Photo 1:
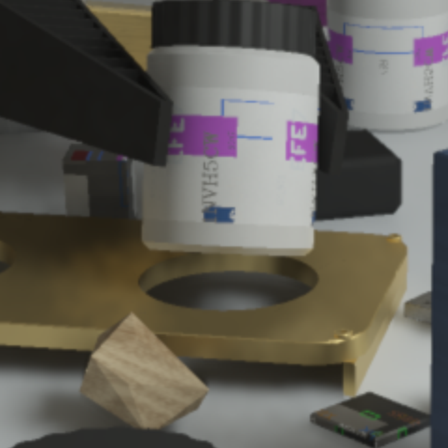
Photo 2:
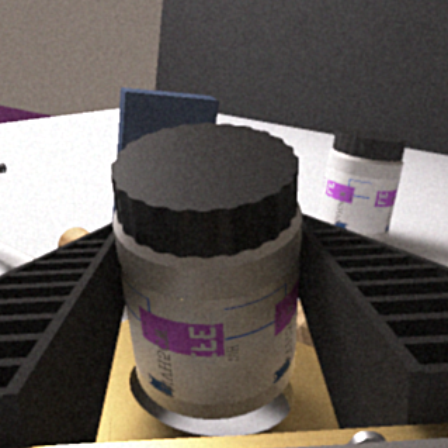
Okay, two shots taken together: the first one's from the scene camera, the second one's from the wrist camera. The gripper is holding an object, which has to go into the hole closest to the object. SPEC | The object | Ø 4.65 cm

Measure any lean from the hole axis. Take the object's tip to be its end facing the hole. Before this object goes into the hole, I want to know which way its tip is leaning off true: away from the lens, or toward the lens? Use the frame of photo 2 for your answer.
Away from the lens
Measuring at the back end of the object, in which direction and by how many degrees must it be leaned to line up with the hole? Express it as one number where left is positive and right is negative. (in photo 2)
-7.7°
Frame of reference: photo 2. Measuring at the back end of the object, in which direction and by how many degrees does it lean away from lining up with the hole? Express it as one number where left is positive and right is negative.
+7.7°
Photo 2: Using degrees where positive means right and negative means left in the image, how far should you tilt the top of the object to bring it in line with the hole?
7.7°
